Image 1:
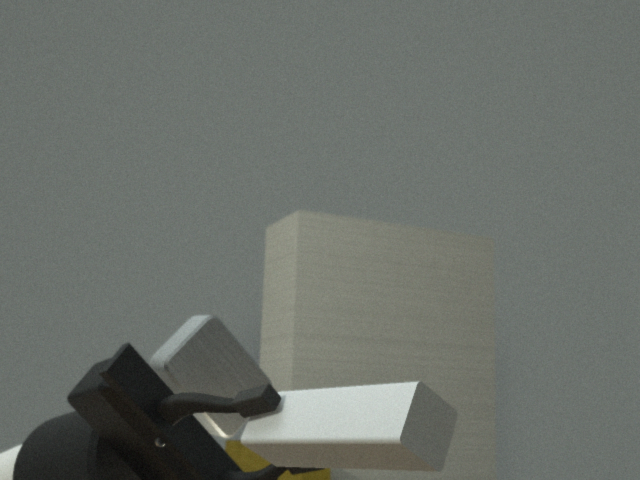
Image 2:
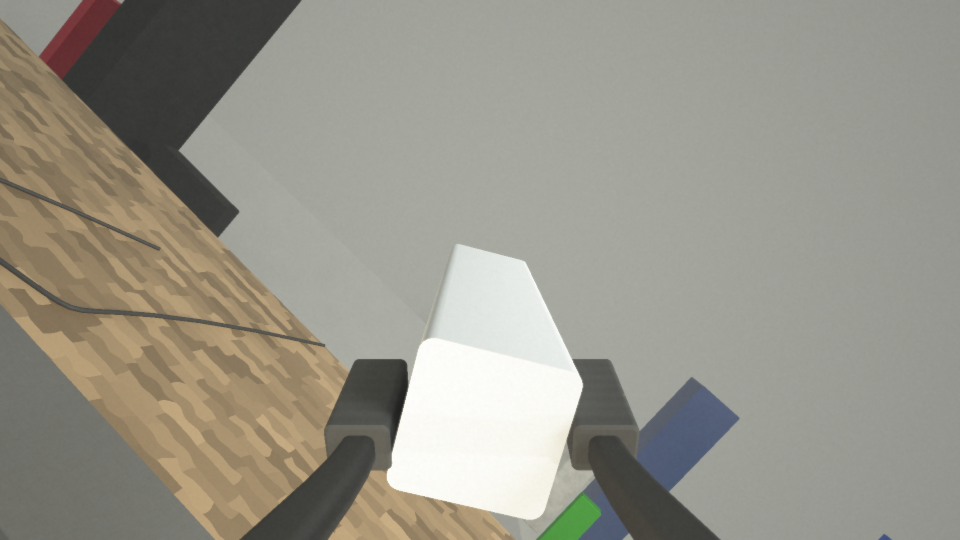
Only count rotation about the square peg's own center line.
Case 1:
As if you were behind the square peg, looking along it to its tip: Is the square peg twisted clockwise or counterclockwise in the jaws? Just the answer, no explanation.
clockwise
